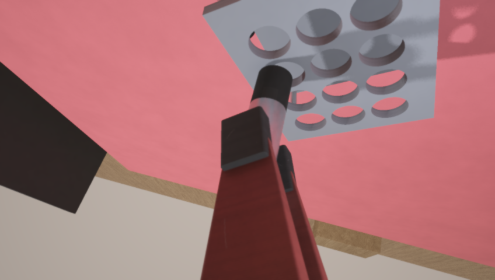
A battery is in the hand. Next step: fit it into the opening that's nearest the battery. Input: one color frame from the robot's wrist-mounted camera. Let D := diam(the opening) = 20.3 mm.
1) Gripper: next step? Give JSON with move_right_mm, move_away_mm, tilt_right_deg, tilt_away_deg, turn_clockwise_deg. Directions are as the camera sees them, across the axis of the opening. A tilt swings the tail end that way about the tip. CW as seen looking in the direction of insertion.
{"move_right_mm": 5.6, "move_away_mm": 2.3, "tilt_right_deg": 8, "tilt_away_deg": 1, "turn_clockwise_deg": 0}
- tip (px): (275, 77)
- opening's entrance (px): (286, 75)
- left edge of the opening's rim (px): (267, 75)
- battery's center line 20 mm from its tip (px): (268, 107)
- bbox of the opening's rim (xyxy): [267, 61, 305, 88]
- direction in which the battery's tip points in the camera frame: [0.22, -0.83, 0.51]
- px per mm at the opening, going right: 1.9
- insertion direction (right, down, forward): [0.08, -0.86, 0.51]
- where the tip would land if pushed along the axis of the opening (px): (275, 72)
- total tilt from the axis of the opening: 8°
